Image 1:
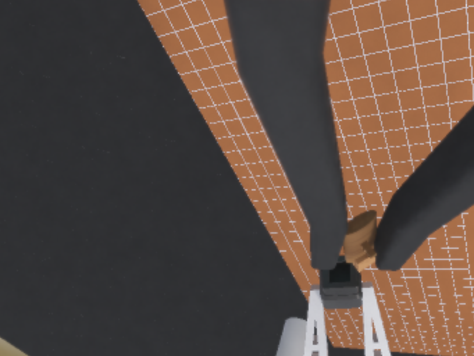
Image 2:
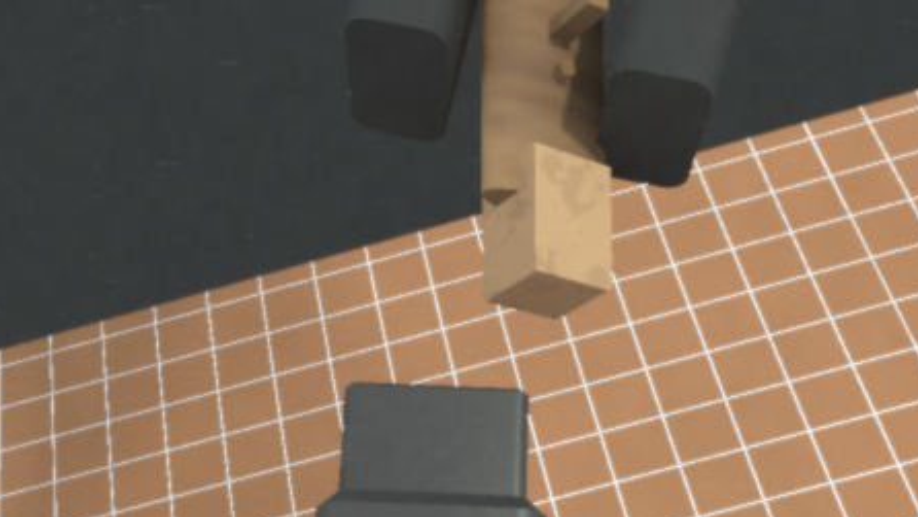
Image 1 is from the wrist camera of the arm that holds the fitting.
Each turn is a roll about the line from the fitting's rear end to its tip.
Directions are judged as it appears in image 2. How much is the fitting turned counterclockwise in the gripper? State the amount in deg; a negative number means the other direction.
-32.1

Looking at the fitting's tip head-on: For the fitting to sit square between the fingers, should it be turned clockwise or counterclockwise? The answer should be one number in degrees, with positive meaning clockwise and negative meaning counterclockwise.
-32.1

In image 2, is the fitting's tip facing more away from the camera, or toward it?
toward
